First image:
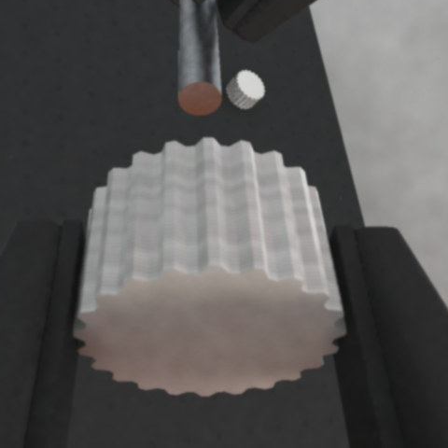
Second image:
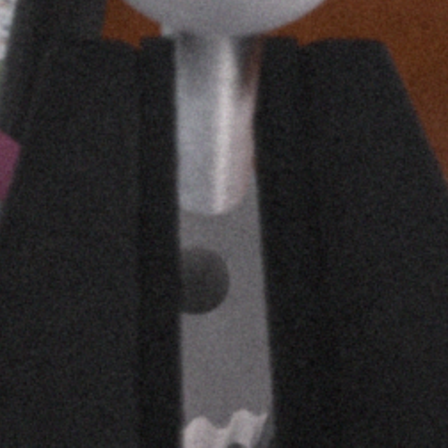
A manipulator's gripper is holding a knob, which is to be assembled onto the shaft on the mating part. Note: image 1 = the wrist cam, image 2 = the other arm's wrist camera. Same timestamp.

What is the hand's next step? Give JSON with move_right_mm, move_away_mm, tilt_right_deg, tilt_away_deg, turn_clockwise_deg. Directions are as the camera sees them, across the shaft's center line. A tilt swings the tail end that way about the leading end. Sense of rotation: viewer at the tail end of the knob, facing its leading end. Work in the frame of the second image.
{"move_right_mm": 0.8, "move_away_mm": 1.3, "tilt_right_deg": 0, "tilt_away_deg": 1, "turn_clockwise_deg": 0}
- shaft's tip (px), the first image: (200, 99)
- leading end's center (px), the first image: (204, 221)
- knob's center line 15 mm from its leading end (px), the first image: (208, 321)
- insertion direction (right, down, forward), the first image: [0.00, -0.76, 0.65]
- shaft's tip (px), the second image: (208, 175)
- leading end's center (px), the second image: (195, 279)
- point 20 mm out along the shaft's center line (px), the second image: (204, 247)
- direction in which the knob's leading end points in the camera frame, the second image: [0.01, -0.55, -0.84]
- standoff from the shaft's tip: 2.7 cm
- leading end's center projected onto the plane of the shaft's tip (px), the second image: (198, 188)
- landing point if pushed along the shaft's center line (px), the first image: (200, 91)
